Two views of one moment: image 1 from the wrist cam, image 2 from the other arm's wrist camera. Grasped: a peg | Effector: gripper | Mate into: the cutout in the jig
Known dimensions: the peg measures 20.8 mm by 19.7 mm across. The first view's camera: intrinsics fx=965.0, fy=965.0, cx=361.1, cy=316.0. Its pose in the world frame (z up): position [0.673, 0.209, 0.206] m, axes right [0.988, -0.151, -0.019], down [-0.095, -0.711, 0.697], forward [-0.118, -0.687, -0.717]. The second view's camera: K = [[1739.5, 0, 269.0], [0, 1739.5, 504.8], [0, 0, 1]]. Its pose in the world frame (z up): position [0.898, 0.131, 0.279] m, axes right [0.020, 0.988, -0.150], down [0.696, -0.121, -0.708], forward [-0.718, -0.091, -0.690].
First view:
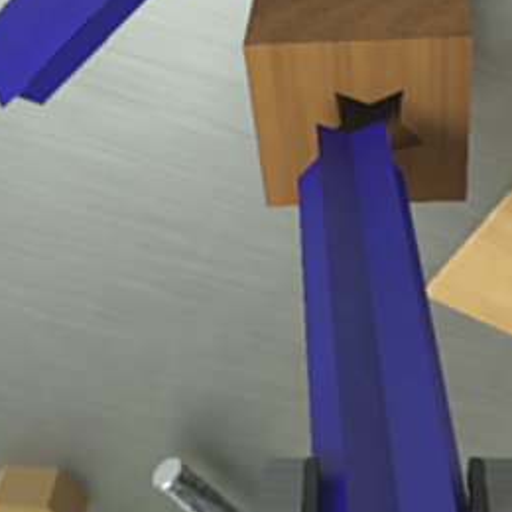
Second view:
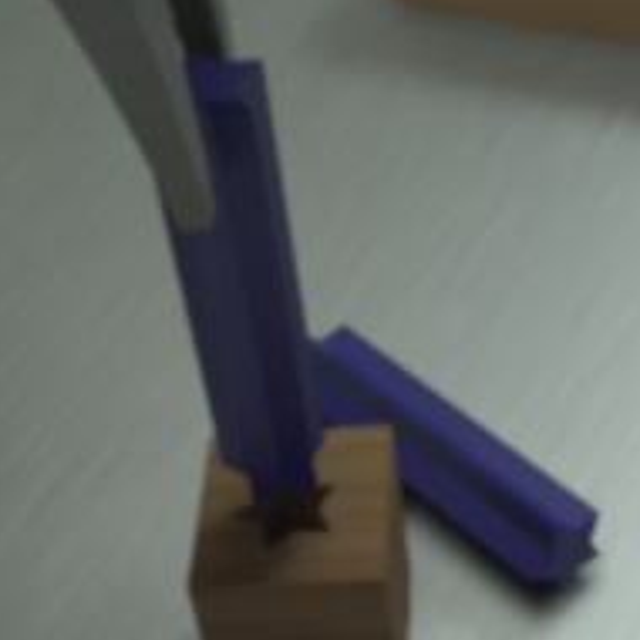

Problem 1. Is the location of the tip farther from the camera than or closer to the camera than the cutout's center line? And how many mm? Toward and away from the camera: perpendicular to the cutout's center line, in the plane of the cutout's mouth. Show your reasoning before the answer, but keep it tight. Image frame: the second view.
The second view: tip at [278, 468], cutout at [288, 510]
The first view: tip at [350, 158], cutout at [371, 131]
Let g be the gap along the axis, d the offset away from the second view's camera, and s the offset to the right in the second view
s ≈ -0.3 mm
In the second view it looks 8.2 mm out along the axis: 0.72 g + 0.69 d = 8.2
In the first view it looks -3.9 mm across the axis (right is positive): -0.96 d - 0.27 s = -3.9
Solving: g = 7.4 mm, d = 4.1 mm
Answer: 4.1 mm farther
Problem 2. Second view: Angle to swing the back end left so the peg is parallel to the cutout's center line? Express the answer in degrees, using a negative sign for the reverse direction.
0
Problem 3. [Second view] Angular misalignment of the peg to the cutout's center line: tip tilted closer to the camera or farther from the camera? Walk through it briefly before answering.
Tip at [278, 468]
50 mm back along its center line: [239, 278]
If it were straight, that would be at [235, 260]
The difference has a component of 17.4 px closer to the camera
At about 3.43 px/mm, that's 17.4 / 3.43 = 5.1 mm
Its back end leans asin(5.1 / 50) = 6° that way, so its tip points farther from the camera
Answer: Farther
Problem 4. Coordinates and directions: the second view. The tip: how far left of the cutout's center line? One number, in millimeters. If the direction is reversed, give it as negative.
0.3
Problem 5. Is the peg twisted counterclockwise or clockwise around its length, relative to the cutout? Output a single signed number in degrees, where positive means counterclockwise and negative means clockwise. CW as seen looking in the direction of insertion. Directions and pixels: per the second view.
-3
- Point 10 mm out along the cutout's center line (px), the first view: [370, 160]
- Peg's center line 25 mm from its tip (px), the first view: [360, 237]
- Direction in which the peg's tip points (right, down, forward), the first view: [-0.08, -0.67, 0.73]
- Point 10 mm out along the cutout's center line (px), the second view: [280, 473]
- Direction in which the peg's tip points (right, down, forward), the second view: [0.13, 0.64, 0.76]
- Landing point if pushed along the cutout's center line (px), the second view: [283, 496]
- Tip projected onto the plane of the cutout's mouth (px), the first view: [351, 136]
